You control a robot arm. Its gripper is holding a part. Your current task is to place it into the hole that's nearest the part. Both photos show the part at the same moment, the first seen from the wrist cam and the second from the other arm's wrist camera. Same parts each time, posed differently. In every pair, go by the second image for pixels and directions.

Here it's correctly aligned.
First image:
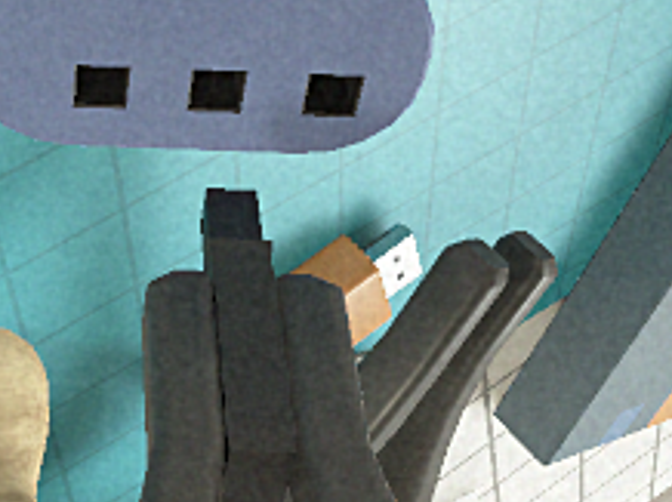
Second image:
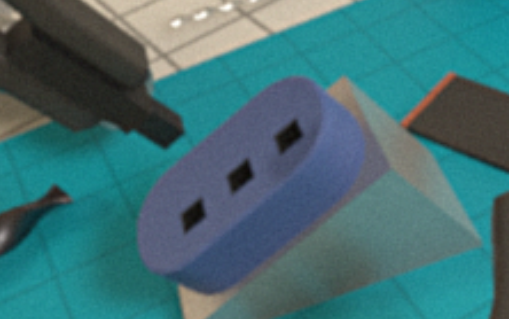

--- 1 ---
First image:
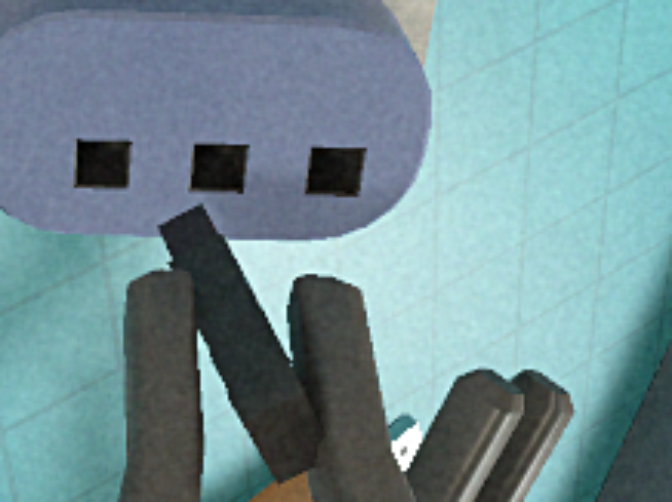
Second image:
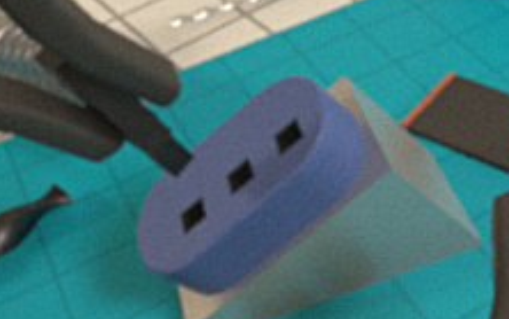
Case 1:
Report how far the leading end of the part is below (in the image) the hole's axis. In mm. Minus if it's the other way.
4

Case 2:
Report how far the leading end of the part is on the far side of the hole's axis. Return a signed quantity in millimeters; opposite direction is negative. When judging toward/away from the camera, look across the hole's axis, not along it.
1

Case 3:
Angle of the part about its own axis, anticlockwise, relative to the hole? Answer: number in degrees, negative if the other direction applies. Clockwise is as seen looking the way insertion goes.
29
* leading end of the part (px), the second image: (178, 163)
